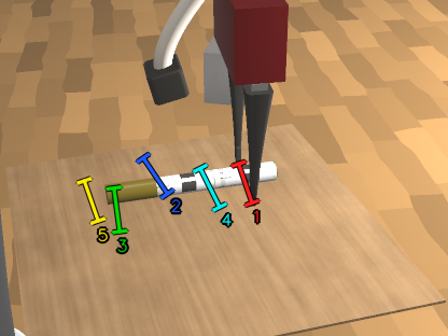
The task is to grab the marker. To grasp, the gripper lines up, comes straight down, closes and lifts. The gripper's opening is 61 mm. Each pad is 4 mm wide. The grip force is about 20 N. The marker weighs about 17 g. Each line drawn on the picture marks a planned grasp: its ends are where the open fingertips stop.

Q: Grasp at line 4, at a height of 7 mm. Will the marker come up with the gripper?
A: Yes.
